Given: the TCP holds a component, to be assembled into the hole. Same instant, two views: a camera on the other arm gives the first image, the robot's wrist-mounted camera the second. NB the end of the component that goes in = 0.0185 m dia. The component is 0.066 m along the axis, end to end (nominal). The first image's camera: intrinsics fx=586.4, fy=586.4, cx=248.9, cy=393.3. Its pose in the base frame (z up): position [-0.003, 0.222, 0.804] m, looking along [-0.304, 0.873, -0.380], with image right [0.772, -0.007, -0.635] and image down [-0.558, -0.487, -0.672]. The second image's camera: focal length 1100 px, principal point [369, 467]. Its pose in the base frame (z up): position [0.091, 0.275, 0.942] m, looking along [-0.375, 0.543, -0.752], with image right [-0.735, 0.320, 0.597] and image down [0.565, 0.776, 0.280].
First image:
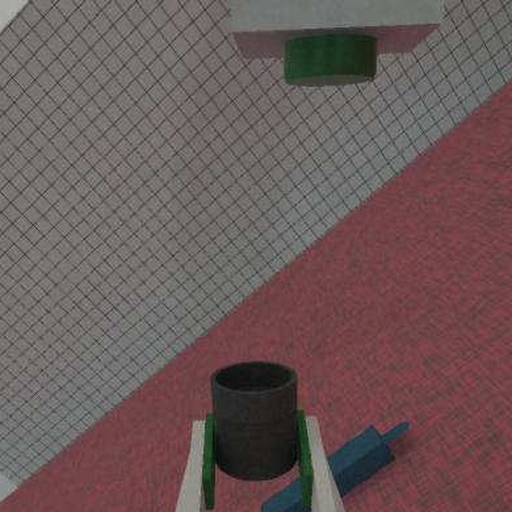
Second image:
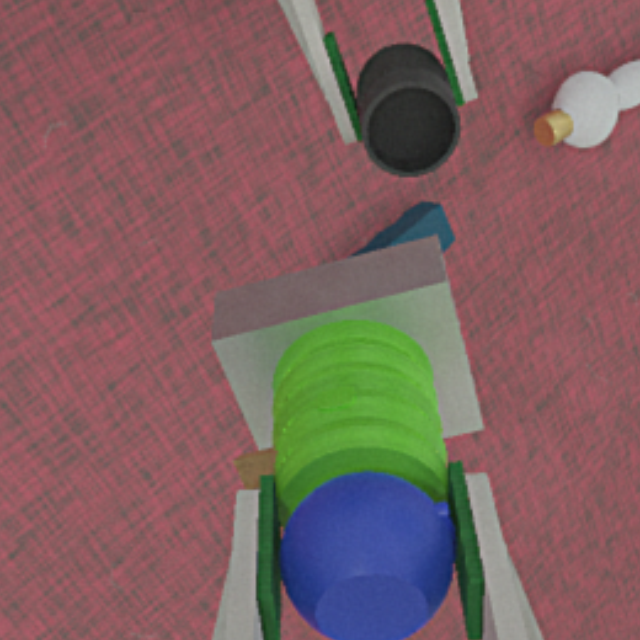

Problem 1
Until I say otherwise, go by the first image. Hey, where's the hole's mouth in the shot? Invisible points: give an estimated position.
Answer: [253, 376]
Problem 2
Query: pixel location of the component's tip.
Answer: [329, 81]
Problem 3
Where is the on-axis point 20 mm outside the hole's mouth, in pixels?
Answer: [250, 295]
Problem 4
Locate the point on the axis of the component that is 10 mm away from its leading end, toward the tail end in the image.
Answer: [330, 23]
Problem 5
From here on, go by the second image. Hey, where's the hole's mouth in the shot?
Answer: [411, 130]
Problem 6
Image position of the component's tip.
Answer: [347, 315]
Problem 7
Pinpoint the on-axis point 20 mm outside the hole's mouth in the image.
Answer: [420, 171]
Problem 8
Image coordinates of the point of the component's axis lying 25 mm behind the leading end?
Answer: [355, 406]
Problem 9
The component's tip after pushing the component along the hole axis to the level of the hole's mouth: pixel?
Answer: [335, 158]
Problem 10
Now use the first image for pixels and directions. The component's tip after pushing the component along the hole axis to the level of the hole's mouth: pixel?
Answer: [324, 373]
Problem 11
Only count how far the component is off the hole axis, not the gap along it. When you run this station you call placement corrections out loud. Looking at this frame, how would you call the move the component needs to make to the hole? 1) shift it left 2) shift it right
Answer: 1
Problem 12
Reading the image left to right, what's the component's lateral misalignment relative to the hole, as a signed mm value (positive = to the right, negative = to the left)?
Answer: +17.2 mm
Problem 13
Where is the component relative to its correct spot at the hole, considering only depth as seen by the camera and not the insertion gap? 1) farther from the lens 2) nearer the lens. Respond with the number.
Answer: 1
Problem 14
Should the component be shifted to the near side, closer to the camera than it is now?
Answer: Yes
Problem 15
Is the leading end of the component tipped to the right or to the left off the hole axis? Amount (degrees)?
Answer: 0°
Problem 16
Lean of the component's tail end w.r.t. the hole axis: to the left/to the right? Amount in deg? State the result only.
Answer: 0°
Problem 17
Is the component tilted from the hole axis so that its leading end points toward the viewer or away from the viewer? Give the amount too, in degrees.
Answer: 2° toward
